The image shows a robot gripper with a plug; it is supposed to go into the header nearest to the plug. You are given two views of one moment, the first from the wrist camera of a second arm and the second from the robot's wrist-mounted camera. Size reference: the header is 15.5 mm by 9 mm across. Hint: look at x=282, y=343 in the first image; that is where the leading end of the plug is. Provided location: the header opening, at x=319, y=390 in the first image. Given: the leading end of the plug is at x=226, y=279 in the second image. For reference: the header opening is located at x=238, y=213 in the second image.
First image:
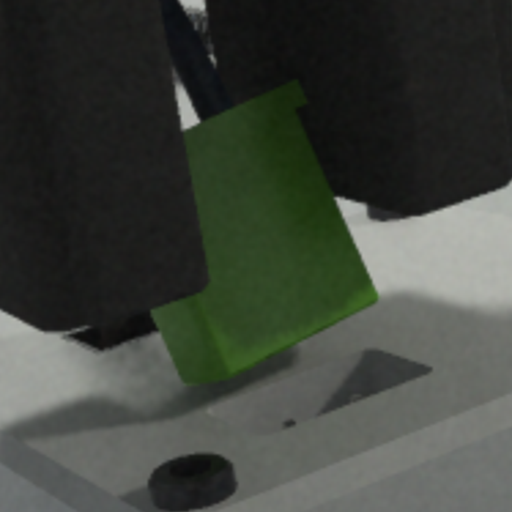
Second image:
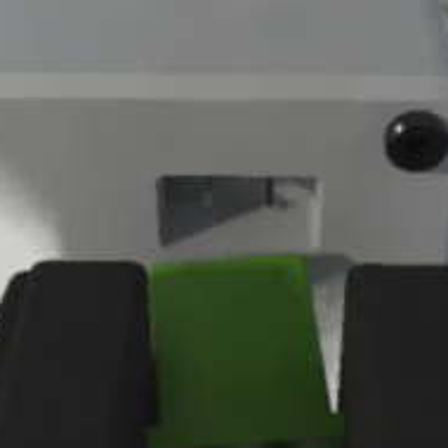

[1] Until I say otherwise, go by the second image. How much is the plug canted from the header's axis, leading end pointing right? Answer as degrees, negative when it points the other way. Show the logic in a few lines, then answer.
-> Leading end at x=226, y=279
10 mm back along its center line: x=237, y=375
If it were straight, that would be at x=224, y=357
The difference has a component of 13.4 px right
At about 11.14 px/mm, that's 13.4 / 11.14 = 1.2 mm
Its rear end leans asin(1.2 / 10) = 7° that way, so its leading end points left
Final answer: -7
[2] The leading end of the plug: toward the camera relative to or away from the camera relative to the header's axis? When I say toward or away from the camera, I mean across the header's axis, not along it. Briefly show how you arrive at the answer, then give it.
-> The second image: leading end at x=226, y=279, header at x=238, y=213
The first image: leading end at x=282, y=343, header at x=319, y=390
Let g be the gap along the axis, d the offset away from the second image's camera, and s the offset to the right in the second image
s ≈ -1.0 mm
In the second image it looks 6.3 mm out along the axis: 0.64 g + 0.77 d + 0.01 s = 6.3
In the first image it looks 4.0 mm out along the axis: 0.94 g + 0.3 d - 0.16 s = 4.0
Solving: g = 2.0 mm, d = 6.5 mm
Final answer: away
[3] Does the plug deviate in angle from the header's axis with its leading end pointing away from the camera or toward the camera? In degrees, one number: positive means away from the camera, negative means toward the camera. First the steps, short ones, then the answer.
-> If it were straight, the plug would be seen about 43° from end-on
It's seen about 59° from end-on
Its rear end leans 59 - 43 = 16° away from the camera, so its leading end points toward the camera
Final answer: -16
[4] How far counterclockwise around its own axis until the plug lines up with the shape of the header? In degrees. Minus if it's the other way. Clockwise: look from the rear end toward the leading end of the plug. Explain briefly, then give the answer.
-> Across its leading end, its midline runs from x=149, y=285 to x=303, y=273
Matched to the header, that would run from x=149, y=285 to x=303, y=273
So it's rolled about 0°
Final answer: 0
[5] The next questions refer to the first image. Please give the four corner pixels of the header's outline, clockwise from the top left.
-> x=201, y=410, x=370, y=346, x=439, y=369, x=262, y=437
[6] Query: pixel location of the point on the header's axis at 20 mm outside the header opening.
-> x=271, y=131
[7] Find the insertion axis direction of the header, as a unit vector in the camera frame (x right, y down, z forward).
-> [0.20, 0.95, 0.25]
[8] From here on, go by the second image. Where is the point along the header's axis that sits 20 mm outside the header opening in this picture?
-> x=236, y=376
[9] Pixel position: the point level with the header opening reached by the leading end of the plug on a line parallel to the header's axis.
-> x=227, y=265
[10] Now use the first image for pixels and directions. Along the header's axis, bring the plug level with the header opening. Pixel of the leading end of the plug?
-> x=286, y=368
